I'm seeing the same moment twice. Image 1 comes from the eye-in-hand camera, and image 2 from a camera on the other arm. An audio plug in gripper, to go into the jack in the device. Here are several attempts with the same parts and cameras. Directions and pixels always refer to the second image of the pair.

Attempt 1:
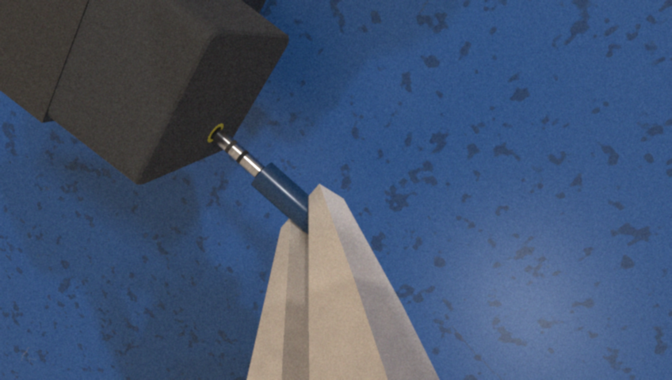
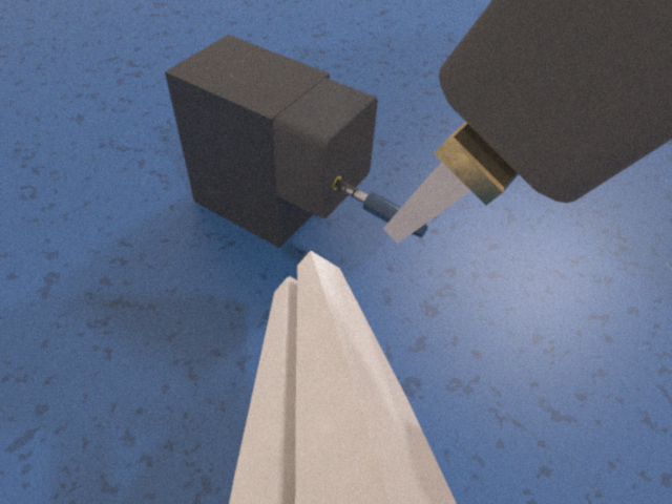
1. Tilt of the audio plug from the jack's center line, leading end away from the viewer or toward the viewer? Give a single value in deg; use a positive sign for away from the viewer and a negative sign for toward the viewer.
3.1

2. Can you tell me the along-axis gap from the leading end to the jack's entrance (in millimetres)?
0

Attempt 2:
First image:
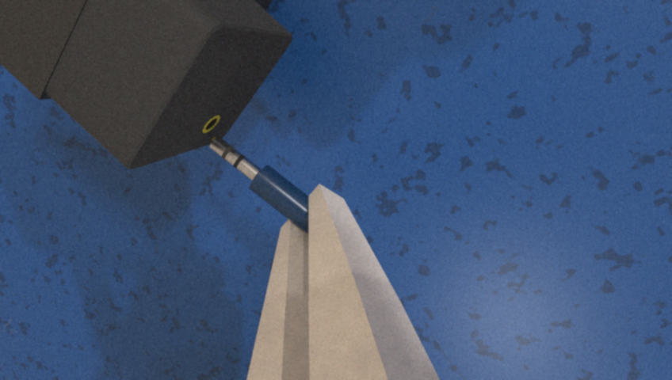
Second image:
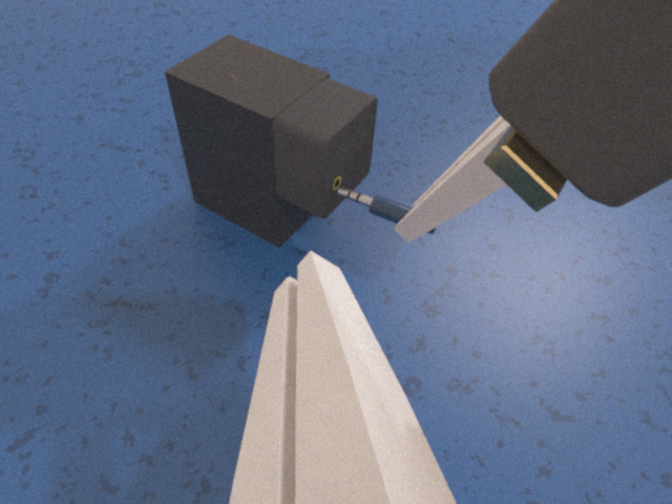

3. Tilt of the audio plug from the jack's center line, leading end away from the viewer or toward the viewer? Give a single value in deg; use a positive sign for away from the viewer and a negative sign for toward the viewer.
-3.7

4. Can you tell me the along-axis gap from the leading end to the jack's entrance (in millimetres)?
3

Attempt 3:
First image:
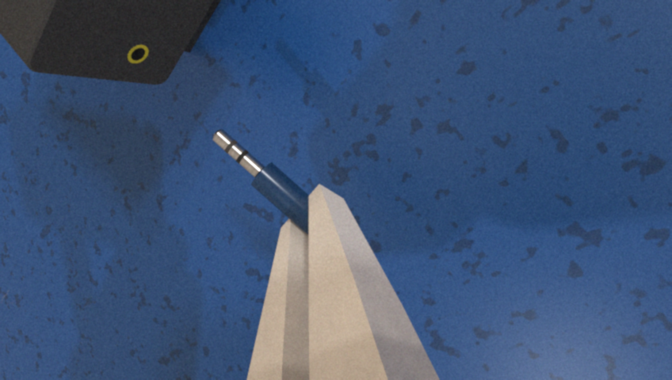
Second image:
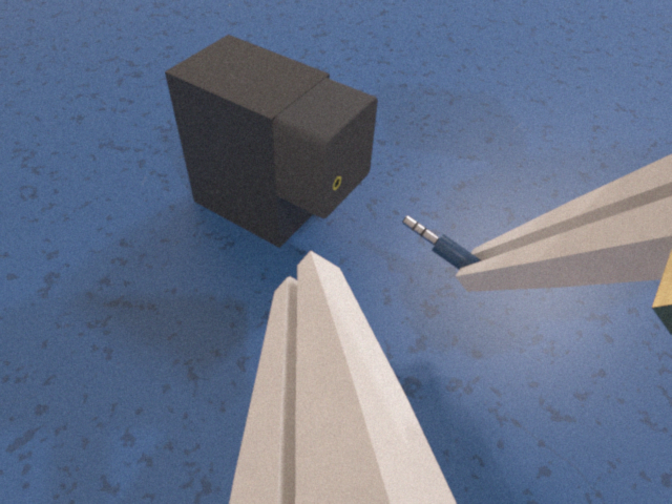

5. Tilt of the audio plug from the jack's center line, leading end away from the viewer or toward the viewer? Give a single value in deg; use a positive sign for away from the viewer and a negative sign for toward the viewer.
-9.3

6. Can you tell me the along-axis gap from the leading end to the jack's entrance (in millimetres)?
28
